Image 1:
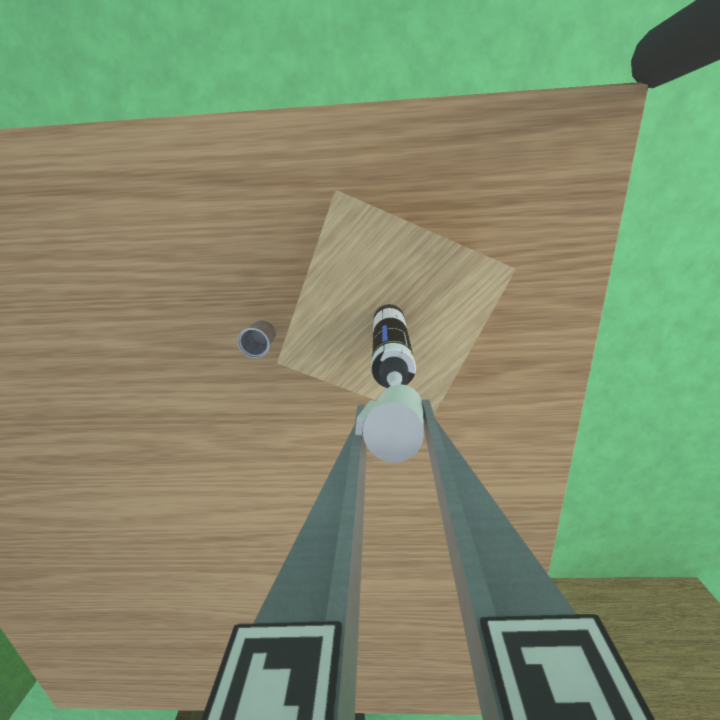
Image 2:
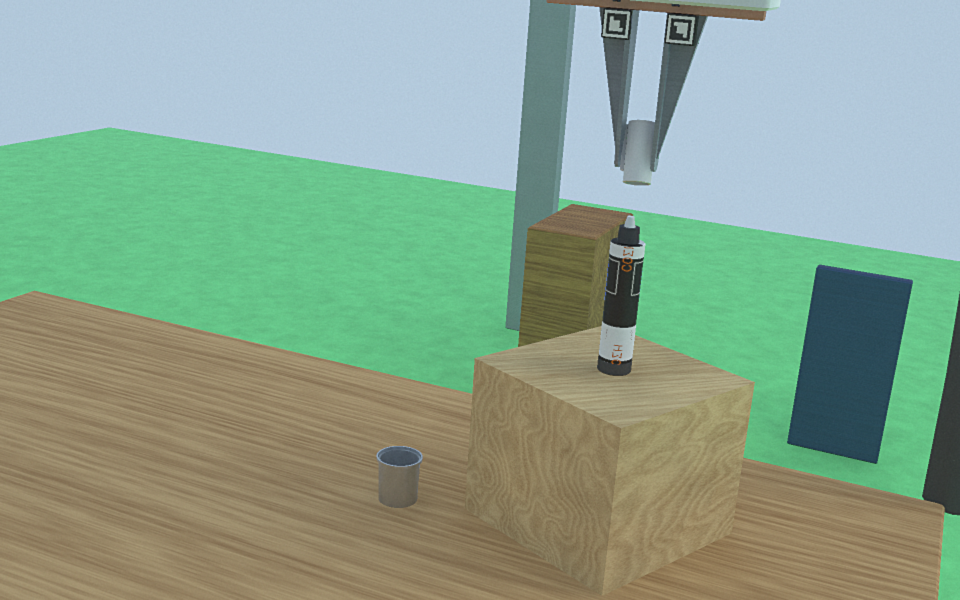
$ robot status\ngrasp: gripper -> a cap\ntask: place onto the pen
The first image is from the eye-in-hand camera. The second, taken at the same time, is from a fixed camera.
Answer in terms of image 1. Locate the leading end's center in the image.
[400, 406]
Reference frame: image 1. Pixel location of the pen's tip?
[395, 384]
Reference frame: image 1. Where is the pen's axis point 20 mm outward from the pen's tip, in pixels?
[397, 408]
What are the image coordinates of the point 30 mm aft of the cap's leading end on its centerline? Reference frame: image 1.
[394, 426]
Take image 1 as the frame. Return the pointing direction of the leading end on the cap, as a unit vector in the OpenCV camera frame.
[0.15, -0.06, 0.99]
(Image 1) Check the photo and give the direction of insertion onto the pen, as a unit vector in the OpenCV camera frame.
[0.03, -0.38, 0.92]
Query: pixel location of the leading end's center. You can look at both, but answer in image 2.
[636, 183]
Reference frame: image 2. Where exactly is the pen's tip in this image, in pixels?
[630, 216]
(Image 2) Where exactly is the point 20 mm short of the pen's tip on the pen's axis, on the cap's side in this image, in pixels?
[634, 184]
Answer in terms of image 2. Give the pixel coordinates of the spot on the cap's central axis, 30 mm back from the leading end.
[641, 134]
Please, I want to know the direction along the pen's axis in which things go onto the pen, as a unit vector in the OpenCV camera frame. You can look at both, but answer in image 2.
[-0.06, 0.95, 0.31]
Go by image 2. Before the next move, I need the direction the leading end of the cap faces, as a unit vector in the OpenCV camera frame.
[-0.10, 0.99, -0.04]
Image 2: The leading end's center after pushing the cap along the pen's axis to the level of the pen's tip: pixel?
[633, 216]
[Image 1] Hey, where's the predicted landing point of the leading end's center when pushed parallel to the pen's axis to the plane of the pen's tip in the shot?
[397, 382]
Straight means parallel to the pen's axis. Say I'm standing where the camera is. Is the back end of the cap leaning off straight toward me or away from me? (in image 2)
Away
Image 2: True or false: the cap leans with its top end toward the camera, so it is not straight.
False
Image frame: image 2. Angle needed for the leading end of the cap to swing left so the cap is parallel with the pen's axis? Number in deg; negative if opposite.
1
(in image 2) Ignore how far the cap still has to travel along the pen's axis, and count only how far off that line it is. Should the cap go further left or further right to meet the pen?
left
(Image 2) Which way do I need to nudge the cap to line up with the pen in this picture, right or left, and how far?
Left, 1 mm
